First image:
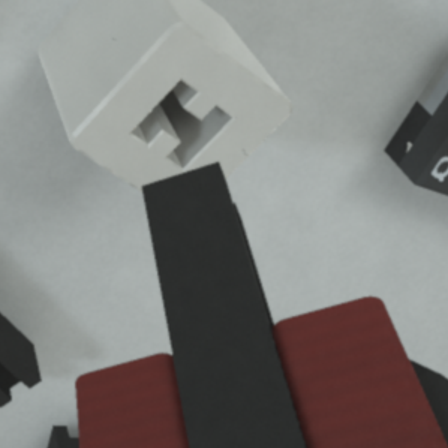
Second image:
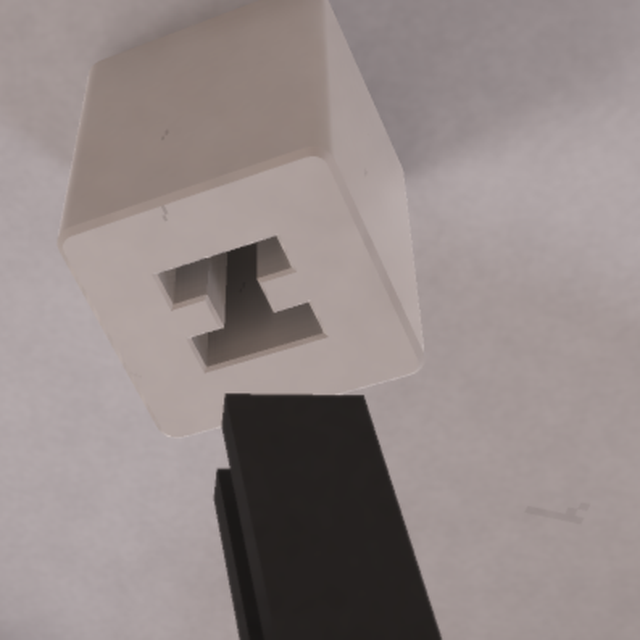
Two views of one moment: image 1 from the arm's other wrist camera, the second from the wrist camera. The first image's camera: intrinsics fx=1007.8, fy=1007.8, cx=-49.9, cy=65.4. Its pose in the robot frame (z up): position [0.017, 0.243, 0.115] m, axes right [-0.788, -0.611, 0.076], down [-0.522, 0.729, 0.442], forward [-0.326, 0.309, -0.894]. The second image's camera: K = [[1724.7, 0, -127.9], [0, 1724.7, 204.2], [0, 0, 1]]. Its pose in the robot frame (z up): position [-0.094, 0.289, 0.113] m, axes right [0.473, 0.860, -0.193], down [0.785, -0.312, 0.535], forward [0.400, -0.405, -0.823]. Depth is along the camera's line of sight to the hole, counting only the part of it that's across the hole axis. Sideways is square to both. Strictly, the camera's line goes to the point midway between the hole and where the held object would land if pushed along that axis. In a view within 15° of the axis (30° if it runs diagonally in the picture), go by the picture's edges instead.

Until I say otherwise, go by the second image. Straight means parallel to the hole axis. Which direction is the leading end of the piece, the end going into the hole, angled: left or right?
left

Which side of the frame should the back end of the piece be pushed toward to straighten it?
Left

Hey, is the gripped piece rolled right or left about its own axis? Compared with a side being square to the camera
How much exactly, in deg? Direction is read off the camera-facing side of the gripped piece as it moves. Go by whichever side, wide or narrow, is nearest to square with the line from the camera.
Right, 17°

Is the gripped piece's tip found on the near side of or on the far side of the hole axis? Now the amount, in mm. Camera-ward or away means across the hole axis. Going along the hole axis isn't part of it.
Far side, 0.5 mm

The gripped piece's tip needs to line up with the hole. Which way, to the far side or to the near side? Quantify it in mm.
Near side, 0.5 mm

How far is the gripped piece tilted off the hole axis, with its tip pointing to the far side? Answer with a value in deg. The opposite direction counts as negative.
1

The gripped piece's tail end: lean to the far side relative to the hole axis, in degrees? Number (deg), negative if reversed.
-1

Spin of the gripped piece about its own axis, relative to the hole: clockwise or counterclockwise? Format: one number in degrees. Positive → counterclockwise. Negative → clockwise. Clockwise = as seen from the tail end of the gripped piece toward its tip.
-28

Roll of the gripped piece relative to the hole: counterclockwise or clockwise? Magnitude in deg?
Clockwise, 28°
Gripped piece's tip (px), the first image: (191, 200)
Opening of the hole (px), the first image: (182, 126)
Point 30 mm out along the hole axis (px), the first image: (294, 324)
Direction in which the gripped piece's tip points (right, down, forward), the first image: [0.05, -0.52, 0.85]
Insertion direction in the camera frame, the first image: [-0.08, -0.44, 0.89]
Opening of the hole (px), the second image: (240, 305)
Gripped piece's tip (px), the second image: (286, 444)
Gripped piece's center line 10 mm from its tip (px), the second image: (318, 575)
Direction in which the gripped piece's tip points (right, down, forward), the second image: [0.05, -0.52, 0.85]
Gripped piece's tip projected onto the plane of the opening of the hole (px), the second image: (285, 313)
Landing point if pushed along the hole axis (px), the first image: (157, 134)

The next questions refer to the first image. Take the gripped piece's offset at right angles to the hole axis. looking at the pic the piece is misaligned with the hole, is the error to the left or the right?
to the left

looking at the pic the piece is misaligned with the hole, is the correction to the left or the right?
to the right
